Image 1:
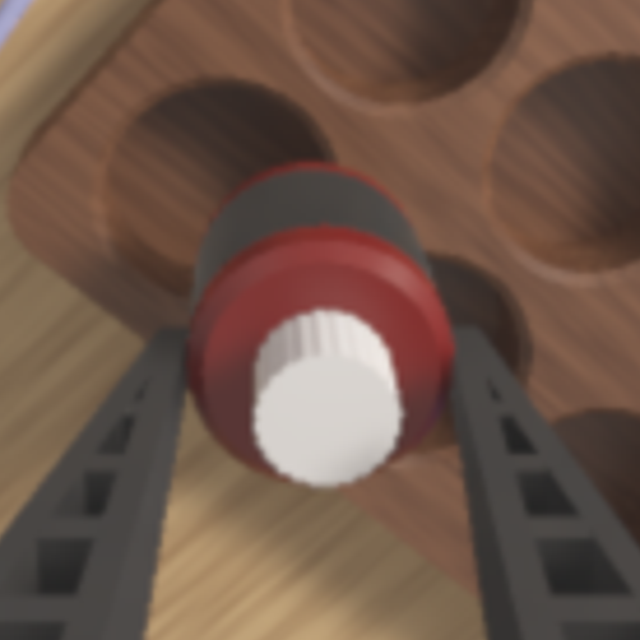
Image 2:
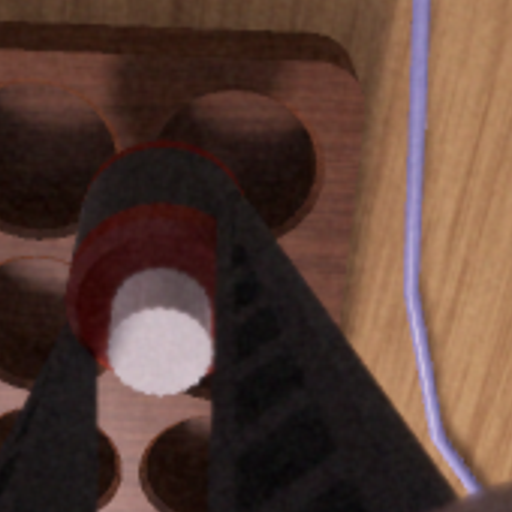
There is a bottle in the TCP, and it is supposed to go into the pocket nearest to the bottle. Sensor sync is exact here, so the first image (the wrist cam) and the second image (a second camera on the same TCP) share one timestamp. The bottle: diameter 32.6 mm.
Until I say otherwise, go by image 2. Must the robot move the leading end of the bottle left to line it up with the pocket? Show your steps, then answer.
Leading end at (164, 211), pocket at (233, 170)
Gap along the axis ≈ 12.1 mm
Pushed straight in, it lands at (167, 183)
Its miss has a component of 65.9 px left
Scale that way ≈ 4.75 px/mm
Offset = 65.9 / 4.75 = 13.9 mm
Answer: no

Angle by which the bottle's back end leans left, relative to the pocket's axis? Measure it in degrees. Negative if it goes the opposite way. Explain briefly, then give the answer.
Leading end at (164, 211)
30 mm back along its center line: (161, 290)
If it were straight, that would be at (155, 295)
The difference has a component of 5.9 px right
At about 5.78 px/mm, that's 5.9 / 5.78 = 1.0 mm
Its back end leans asin(1.0 / 30) = 2° that way, so its leading end points left
Answer: -2

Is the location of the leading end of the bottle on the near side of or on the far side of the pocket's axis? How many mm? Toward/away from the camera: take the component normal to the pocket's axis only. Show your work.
Image 2: leading end at (164, 211), pocket at (233, 170)
Image 1: leading end at (308, 265), pocket at (218, 199)
Let g be the gap along the axis, d the offset away from image 2's camera, and s the offset to the right in image 2
s ≈ -13.9 mm
In image 2 it looks 7.7 mm out along the axis: 0.45 g + 0.89 d + 0.07 s = 7.7
In image 1 it looks 10.9 mm out along the axis: 0.31 g - 0.66 d - 0.69 s = 10.9
Solving: g = 12.0 mm, d = 3.7 mm
Answer: far side, 3.7 mm

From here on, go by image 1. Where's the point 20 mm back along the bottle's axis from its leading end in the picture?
(315, 320)

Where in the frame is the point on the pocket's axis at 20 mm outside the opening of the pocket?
(222, 243)

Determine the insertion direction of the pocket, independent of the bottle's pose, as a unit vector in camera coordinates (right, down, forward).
[-0.11, -0.29, 0.95]

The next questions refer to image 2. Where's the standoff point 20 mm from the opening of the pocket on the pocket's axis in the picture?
(235, 217)

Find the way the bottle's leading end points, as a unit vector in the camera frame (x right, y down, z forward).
[0.02, -0.40, 0.92]

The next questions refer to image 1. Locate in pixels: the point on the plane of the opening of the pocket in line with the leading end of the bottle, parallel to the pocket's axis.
(301, 238)
